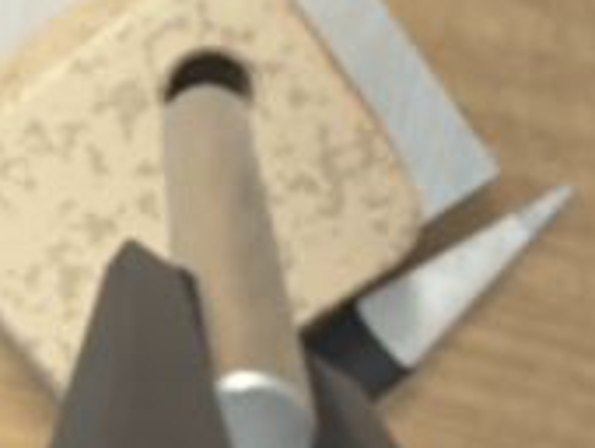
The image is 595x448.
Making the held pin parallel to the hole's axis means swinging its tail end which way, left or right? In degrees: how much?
right, 1.2°

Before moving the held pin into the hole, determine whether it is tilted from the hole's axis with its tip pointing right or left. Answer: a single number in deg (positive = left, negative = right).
-1.2

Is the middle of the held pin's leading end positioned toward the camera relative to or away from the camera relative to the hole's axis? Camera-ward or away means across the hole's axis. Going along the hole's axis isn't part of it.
away

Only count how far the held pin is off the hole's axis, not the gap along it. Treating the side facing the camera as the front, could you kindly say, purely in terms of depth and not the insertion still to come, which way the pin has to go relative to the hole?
Toward the front

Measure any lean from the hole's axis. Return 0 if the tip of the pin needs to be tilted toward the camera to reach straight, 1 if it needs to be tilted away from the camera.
1

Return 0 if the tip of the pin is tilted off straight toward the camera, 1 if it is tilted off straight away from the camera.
0
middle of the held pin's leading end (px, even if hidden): (206, 127)
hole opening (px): (210, 99)
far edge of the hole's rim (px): (219, 141)
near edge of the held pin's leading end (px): (197, 90)
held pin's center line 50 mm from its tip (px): (225, 266)
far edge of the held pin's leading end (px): (214, 164)
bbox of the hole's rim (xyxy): [165, 55, 255, 142]
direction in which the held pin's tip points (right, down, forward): [0.04, -0.41, 0.91]
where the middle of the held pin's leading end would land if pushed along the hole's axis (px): (202, 110)
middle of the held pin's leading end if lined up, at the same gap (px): (214, 116)
